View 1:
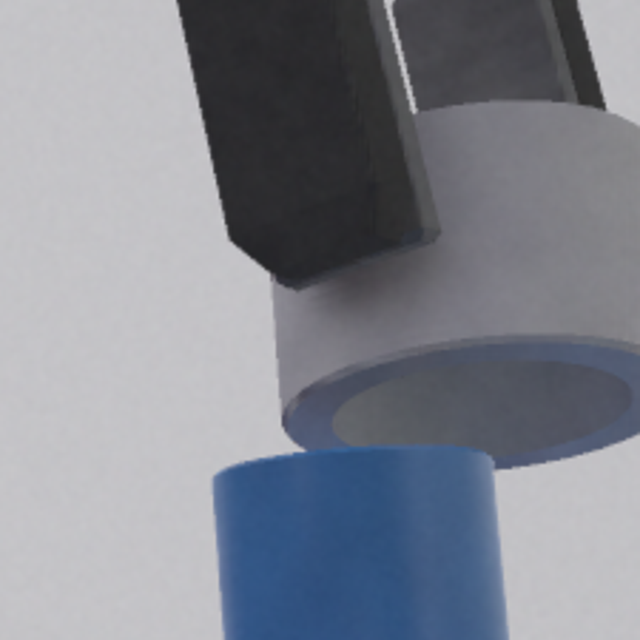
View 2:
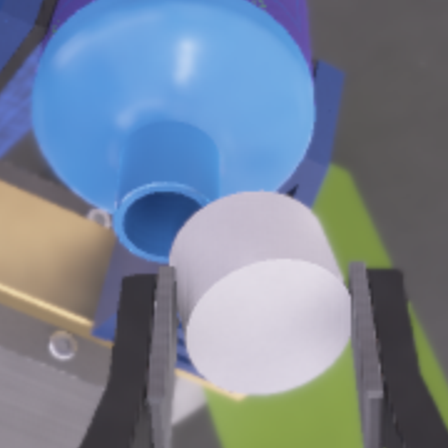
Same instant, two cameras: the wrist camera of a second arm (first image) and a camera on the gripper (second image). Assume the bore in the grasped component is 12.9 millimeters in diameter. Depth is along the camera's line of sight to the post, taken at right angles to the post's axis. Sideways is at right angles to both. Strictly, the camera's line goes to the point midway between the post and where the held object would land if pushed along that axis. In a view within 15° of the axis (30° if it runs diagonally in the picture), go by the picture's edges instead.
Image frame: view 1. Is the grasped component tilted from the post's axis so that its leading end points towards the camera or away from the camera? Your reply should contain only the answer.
Towards
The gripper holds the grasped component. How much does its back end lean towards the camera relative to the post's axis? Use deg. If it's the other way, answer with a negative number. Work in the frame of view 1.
-12.1
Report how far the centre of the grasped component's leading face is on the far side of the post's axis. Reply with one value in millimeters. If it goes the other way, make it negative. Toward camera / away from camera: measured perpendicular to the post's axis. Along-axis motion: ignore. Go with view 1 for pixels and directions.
7.2
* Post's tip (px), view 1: (347, 465)
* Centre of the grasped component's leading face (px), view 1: (477, 413)
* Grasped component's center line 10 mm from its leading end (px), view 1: (458, 232)
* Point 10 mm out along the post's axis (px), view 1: (330, 262)
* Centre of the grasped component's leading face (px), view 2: (247, 256)
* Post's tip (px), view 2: (166, 224)
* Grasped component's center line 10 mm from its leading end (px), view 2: (266, 313)
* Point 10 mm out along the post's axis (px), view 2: (162, 288)
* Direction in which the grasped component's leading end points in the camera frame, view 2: [-0.18, -0.48, 0.86]
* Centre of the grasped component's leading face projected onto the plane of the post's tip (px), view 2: (247, 236)
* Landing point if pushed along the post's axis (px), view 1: (483, 476)
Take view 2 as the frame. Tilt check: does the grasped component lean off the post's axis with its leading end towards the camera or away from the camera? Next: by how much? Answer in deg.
6.3° away
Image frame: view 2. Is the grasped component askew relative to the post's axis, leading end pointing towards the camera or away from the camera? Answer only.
Away
